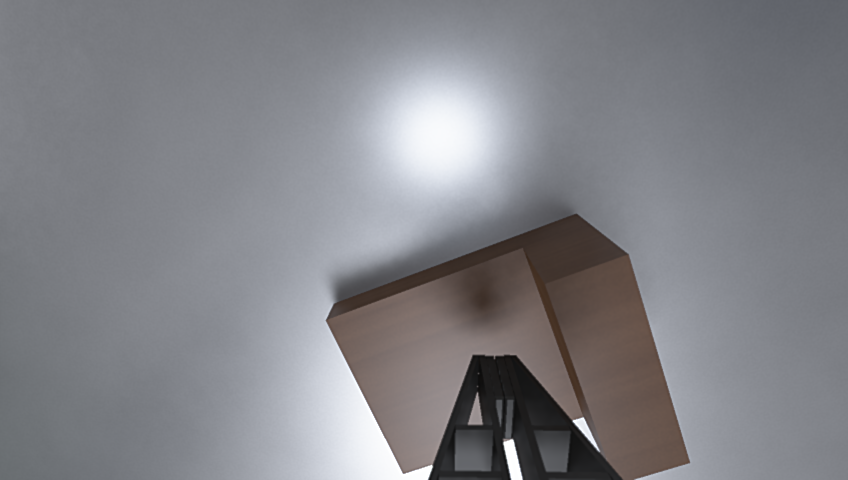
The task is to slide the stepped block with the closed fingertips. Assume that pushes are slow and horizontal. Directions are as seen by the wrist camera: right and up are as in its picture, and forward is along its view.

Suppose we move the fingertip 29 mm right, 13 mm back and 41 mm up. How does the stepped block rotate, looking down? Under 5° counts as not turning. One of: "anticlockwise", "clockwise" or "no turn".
clockwise

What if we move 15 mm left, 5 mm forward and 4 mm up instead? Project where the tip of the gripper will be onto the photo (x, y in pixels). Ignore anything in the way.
(437, 352)
